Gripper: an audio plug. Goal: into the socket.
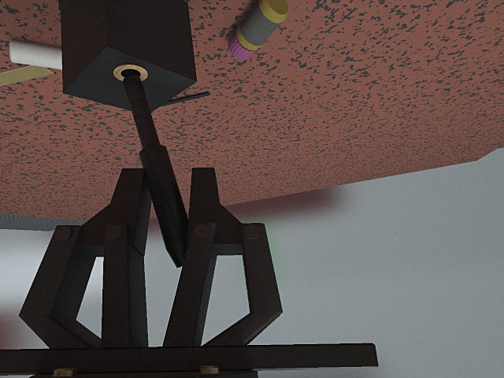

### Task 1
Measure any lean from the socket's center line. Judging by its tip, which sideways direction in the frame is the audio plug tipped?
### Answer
Left

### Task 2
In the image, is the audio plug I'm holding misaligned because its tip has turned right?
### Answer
No

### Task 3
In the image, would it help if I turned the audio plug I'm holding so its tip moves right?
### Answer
Yes
